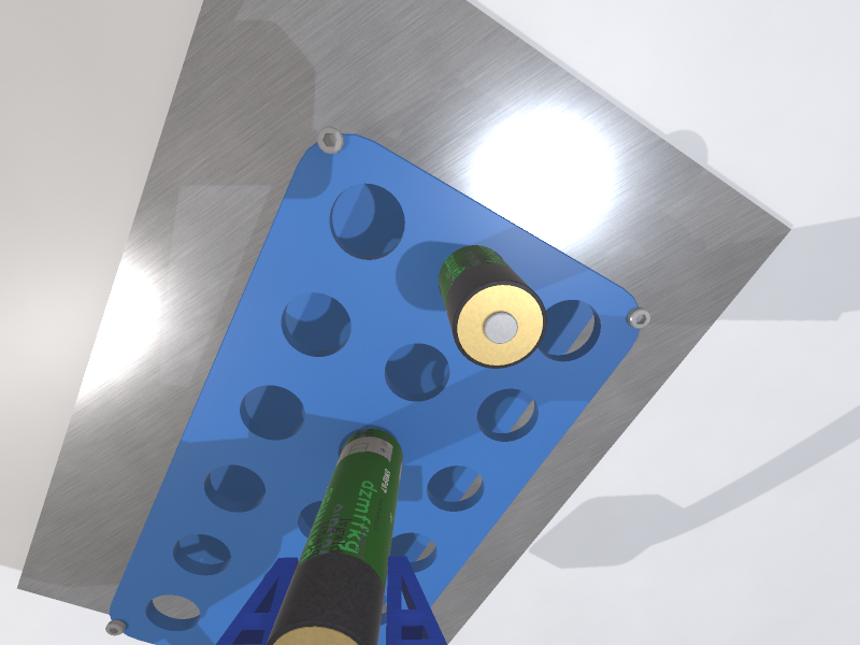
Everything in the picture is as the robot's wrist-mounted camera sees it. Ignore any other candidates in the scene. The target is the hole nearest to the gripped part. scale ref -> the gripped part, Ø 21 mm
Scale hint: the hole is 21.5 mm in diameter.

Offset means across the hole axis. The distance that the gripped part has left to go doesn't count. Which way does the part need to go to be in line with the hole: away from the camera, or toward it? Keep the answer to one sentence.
It needs to go away from the camera.
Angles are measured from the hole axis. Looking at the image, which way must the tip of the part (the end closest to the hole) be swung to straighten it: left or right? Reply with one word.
left
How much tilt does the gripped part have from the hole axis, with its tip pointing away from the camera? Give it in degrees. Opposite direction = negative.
5
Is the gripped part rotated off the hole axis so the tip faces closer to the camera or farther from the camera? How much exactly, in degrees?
Farther, 5°
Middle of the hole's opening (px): x=368, y=453
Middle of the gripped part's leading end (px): x=372, y=455
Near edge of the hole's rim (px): x=371, y=427
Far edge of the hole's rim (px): x=366, y=477
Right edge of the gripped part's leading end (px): x=402, y=459
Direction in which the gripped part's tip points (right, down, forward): [0.02, -0.26, 0.96]
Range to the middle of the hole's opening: 15.8 cm
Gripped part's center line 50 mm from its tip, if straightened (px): x=357, y=592
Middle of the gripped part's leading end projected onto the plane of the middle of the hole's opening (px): x=373, y=450
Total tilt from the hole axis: 7°
